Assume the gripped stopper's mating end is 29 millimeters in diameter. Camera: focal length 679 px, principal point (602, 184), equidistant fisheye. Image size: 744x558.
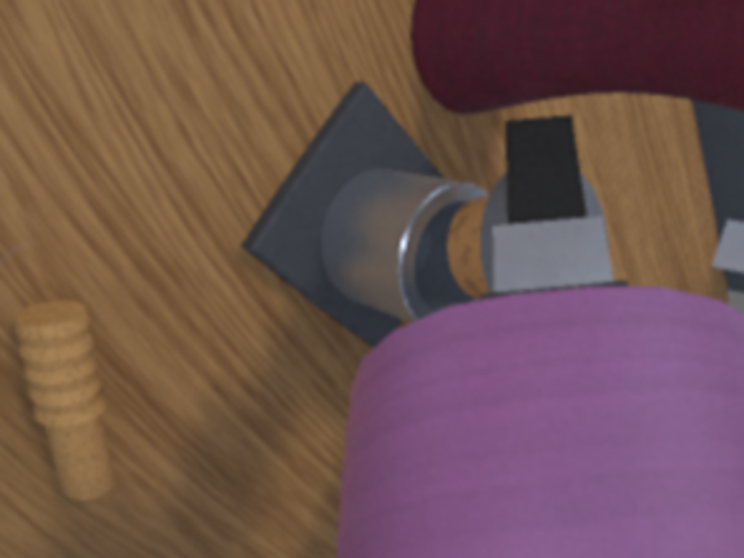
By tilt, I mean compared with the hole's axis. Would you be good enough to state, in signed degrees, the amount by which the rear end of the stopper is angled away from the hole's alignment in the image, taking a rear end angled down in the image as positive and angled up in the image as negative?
-12°
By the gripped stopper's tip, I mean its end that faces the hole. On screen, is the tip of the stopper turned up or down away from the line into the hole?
down
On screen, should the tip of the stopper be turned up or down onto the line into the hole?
up
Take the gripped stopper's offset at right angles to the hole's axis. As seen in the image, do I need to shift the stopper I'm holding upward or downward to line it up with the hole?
downward
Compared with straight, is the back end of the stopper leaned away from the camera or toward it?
Toward the camera
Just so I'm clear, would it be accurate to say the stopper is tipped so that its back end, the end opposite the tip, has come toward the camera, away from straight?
Yes
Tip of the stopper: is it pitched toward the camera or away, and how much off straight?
Away, 3°
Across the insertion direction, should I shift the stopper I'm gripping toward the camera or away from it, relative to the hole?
I should shift it toward the camera.
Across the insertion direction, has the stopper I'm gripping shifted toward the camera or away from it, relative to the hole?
It has shifted away from the camera.
